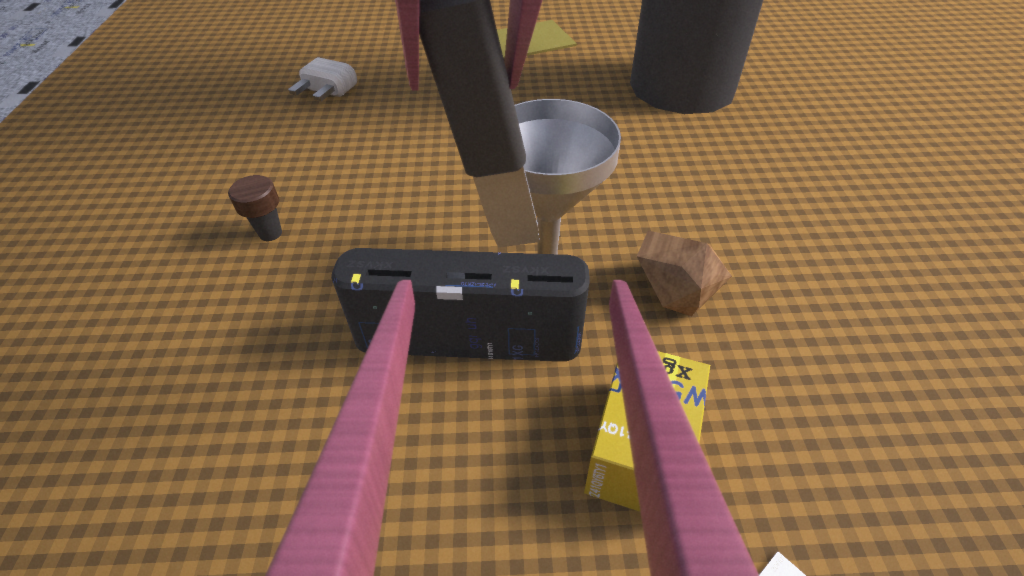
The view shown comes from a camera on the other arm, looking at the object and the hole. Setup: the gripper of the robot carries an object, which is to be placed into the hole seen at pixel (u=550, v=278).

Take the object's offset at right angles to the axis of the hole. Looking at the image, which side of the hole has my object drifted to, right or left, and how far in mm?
Left, 12.5 mm
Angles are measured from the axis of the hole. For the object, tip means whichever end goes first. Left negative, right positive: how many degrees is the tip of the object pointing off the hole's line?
11°
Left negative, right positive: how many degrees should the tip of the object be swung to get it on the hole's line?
-11°
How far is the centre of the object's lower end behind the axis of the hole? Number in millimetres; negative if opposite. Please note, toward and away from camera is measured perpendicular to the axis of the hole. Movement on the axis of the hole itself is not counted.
-10.5
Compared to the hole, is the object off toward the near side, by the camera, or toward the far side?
Toward the near side, 10.5 mm.
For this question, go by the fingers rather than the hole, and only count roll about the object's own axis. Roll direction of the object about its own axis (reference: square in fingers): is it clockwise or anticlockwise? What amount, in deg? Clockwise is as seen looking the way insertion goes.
17° clockwise
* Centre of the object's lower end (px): (518, 244)
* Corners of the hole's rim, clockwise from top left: (527, 275), (573, 276), (573, 282), (527, 281)
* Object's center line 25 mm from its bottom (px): (503, 191)
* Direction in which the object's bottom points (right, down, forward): [0.21, 0.66, 0.72]
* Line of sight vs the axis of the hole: 43°
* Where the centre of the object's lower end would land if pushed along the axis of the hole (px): (519, 297)
